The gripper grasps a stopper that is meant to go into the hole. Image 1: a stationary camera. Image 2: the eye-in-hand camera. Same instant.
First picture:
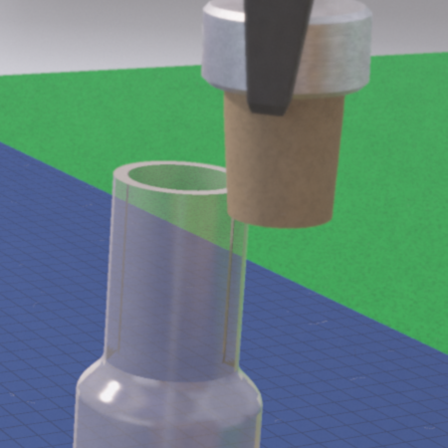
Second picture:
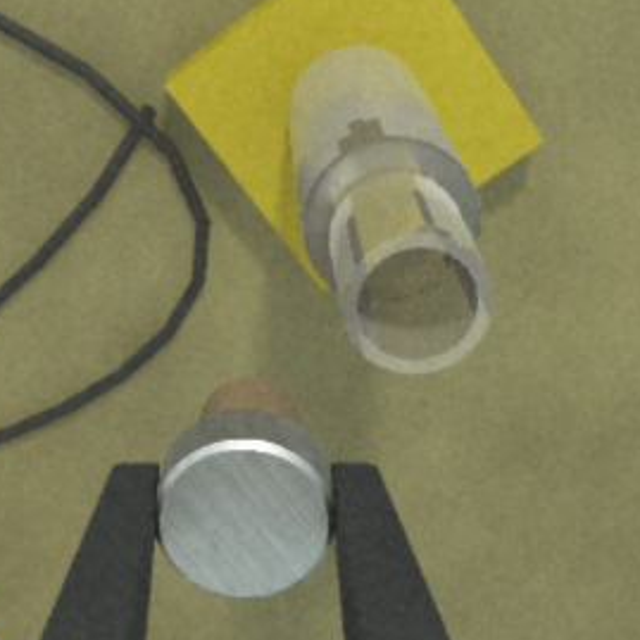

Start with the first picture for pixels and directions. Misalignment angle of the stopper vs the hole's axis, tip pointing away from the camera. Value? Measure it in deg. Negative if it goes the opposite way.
1.4
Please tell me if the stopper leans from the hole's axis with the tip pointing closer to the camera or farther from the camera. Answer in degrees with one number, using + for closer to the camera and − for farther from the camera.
-1.4
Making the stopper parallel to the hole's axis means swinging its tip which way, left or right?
Left
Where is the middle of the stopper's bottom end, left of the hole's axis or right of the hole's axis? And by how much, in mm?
Right, 16.9 mm
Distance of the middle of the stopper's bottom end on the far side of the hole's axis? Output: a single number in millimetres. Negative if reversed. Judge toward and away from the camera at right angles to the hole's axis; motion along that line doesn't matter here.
-29.7
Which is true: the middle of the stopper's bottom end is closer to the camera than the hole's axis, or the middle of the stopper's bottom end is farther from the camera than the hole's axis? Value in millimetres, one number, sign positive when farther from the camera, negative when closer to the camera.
-29.7
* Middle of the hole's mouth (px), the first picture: (182, 177)
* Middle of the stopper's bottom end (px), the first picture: (279, 213)
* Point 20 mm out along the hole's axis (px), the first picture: (188, 68)
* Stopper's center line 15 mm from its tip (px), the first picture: (282, 124)
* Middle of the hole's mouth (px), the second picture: (417, 305)
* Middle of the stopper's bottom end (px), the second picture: (249, 423)
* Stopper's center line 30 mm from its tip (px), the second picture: (244, 509)
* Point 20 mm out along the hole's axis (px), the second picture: (433, 354)
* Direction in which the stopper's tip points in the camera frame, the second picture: [0.03, -0.39, 0.92]
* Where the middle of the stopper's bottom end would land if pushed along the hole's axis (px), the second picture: (249, 417)
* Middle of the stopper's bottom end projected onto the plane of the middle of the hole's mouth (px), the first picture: (278, 227)
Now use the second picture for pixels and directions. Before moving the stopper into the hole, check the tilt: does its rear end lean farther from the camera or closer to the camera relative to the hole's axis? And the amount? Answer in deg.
Closer, 2.1°
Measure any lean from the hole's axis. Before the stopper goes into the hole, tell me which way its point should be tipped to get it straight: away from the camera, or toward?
Toward
